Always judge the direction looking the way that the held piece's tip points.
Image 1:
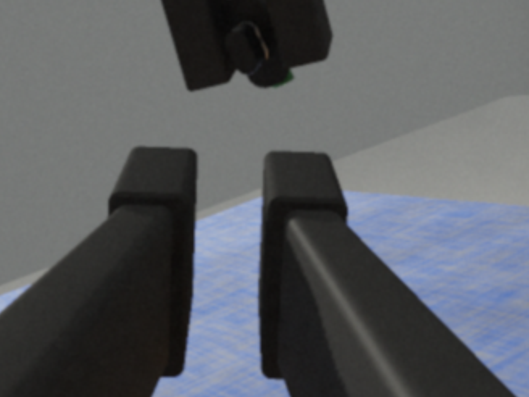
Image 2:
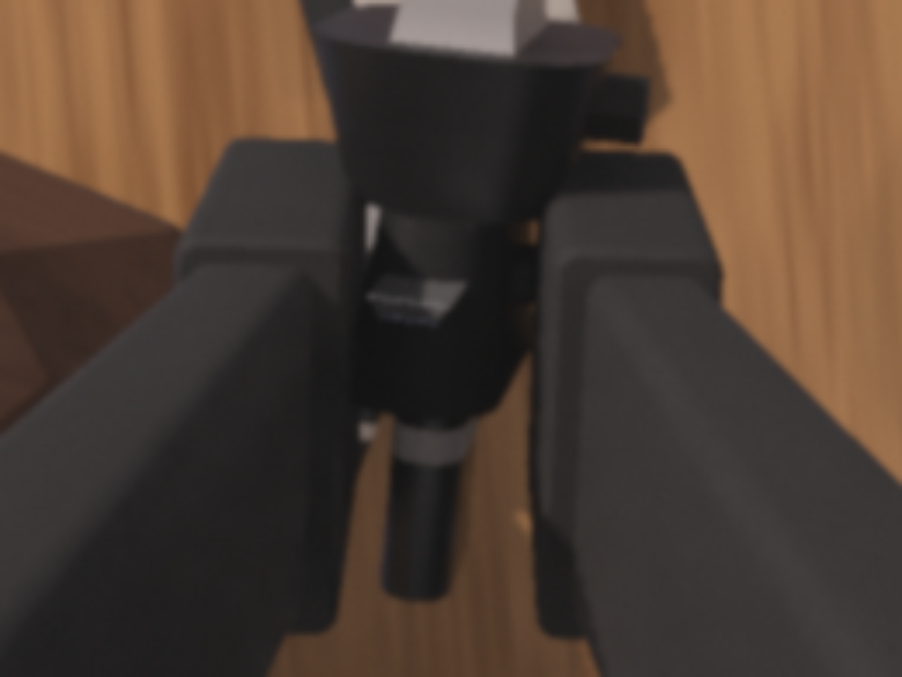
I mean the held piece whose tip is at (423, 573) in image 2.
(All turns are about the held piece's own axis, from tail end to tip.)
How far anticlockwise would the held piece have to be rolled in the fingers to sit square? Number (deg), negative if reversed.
10

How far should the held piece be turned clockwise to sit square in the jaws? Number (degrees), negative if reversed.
-10
